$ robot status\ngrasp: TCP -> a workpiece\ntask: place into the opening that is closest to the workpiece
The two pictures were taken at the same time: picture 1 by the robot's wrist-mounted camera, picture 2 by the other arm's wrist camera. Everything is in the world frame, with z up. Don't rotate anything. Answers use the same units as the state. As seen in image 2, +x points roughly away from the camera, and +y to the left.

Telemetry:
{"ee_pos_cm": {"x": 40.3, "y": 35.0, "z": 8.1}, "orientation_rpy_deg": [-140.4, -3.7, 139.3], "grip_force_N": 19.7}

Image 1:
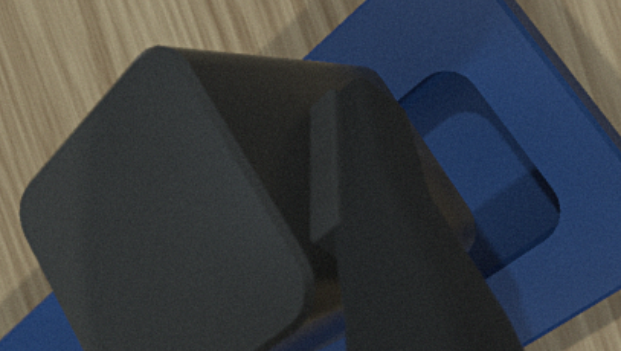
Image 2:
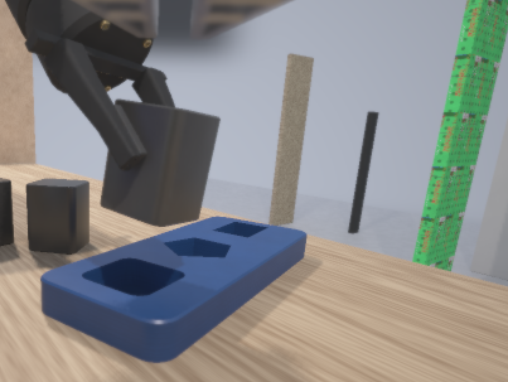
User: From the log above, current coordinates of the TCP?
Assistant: {"x": 40.3, "y": 35.0, "z": 8.1}
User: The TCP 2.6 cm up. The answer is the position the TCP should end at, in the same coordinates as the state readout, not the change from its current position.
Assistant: {"x": 40.3, "y": 35.0, "z": 10.7}
